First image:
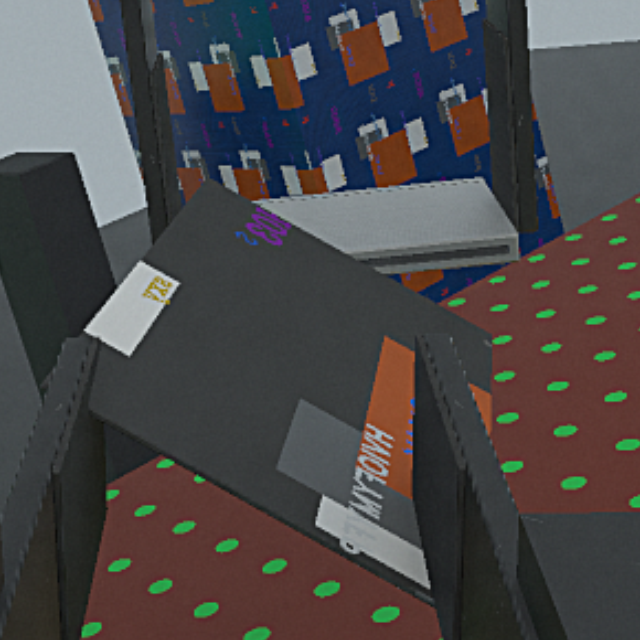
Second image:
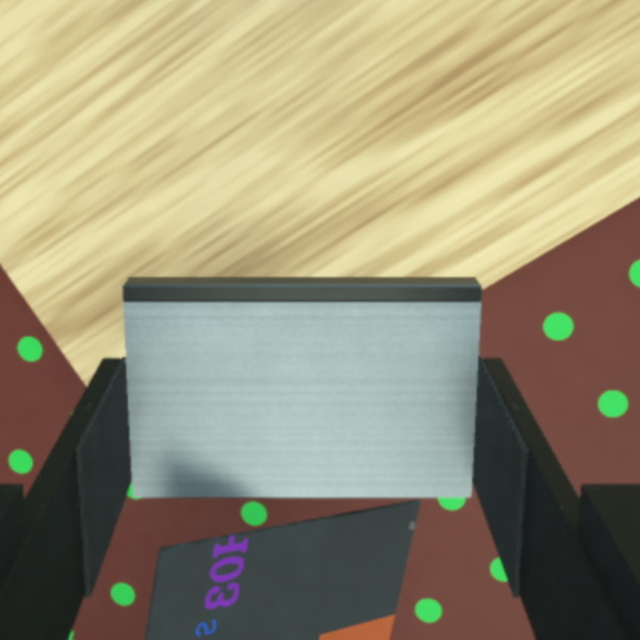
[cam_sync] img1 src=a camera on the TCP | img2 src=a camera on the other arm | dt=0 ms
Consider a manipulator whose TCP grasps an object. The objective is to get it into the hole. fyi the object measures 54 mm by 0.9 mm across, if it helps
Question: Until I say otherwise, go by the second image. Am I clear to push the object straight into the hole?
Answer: Not yet. Tilt the object's tail end 10.0° to the right, pivoting on its leading end. Roll it 33.5° anticlockwise, as seen from its tail end. Shift the object 0.3 cm away from the viewer. Then slide it straight in.
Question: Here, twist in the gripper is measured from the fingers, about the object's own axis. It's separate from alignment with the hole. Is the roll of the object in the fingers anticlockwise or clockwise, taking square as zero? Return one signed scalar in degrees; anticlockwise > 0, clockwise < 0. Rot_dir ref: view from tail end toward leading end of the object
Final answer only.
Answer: -28.0
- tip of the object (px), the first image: (348, 257)
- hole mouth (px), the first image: (348, 265)
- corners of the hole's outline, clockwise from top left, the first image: (191, 276), (505, 244), (505, 254), (192, 285)
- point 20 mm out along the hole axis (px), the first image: (356, 305)
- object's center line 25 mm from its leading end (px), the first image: (330, 309)
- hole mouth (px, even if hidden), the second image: (302, 491)
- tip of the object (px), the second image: (301, 521)
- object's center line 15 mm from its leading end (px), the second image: (287, 596)
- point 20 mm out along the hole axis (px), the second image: (302, 592)
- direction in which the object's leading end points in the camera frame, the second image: [0.17, -0.96, -0.24]
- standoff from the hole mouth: 0.4 cm
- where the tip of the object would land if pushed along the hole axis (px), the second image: (301, 499)
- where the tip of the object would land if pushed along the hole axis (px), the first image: (346, 249)
